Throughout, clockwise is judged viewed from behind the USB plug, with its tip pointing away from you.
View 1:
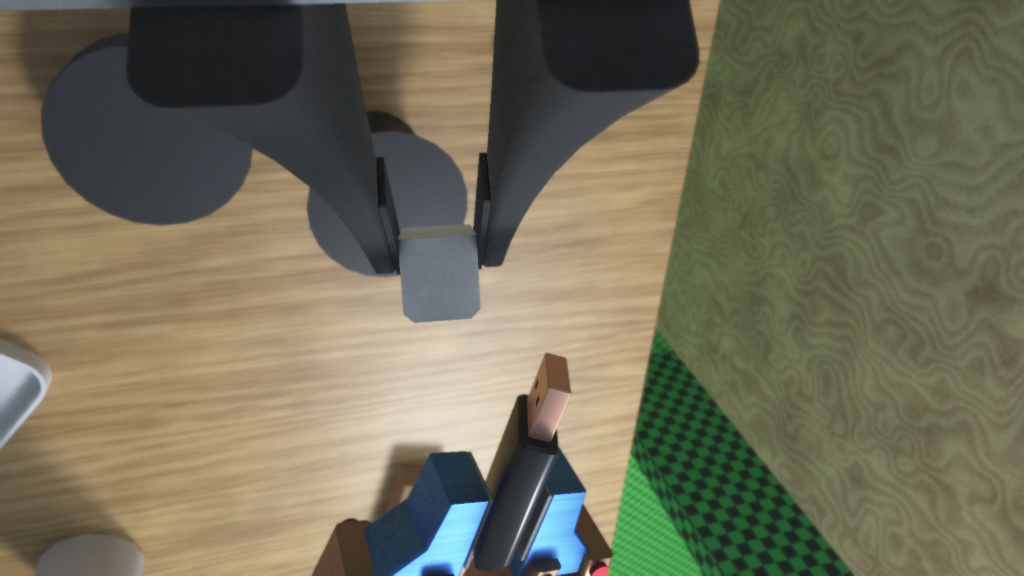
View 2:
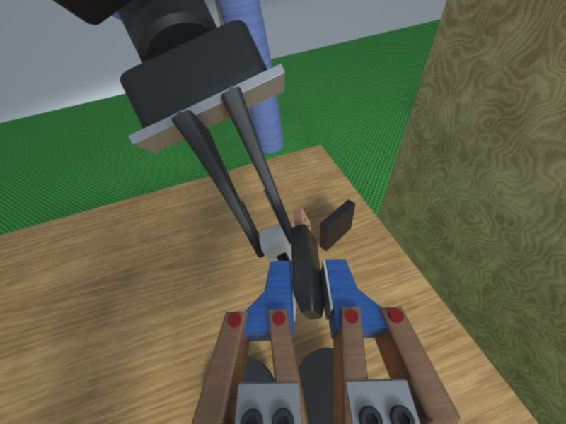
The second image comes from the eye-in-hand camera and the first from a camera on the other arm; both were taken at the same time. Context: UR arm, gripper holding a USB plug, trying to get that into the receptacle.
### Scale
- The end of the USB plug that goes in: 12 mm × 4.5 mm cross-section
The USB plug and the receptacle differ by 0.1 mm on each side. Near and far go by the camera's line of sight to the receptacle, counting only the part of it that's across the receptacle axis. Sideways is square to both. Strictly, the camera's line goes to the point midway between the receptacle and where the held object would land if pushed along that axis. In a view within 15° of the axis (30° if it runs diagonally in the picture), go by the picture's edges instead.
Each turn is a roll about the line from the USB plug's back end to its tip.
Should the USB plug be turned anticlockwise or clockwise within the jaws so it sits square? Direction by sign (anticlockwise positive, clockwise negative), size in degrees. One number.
-23
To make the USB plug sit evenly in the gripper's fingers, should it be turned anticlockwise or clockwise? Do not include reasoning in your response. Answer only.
Clockwise
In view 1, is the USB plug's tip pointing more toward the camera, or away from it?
Toward
